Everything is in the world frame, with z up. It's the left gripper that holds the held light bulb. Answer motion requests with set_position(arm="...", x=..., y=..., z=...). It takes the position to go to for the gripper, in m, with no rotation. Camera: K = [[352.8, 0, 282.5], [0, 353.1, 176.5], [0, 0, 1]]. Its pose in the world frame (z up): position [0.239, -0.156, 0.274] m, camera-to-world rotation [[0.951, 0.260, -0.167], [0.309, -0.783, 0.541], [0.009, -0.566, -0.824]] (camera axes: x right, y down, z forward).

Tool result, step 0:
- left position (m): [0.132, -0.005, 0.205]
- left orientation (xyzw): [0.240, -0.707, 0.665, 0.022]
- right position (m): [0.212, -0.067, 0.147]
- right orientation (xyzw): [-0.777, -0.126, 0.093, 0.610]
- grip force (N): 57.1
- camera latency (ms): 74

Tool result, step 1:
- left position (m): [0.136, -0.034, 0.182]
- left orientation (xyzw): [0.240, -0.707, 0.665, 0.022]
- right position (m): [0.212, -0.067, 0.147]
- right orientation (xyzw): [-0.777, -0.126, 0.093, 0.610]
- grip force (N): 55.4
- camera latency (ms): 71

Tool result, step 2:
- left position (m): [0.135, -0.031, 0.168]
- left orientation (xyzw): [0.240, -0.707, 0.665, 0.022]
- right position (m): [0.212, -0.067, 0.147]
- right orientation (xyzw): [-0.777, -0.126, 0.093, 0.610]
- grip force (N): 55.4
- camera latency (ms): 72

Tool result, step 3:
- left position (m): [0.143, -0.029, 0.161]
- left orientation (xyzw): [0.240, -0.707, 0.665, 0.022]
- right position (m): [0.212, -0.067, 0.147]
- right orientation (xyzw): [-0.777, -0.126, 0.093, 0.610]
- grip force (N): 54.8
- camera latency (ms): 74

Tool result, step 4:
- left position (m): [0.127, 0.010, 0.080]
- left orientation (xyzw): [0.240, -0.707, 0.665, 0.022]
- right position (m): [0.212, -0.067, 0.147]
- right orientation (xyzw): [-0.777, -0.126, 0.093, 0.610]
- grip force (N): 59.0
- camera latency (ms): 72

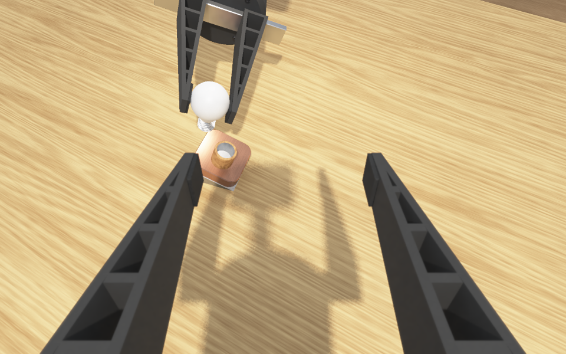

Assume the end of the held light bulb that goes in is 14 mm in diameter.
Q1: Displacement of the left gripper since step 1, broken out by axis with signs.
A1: [-0.009, 0.044, -0.102]
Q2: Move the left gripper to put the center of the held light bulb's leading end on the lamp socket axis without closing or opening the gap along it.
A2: set_position(arm="left", x=0.149, y=0.004, z=0.072)
